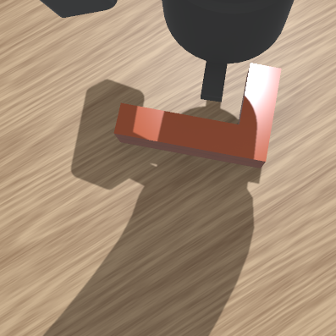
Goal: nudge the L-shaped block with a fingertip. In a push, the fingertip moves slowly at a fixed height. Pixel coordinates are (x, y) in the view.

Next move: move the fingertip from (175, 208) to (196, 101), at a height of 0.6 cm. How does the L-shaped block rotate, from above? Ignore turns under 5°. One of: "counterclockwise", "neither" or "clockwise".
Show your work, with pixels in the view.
In the view, it goes mostly up.
The center of mass is at (212, 126).
The push's line passes left of the center of mass.
Pushing up, left of the center of mass, turns it clockwise.
Answer: clockwise
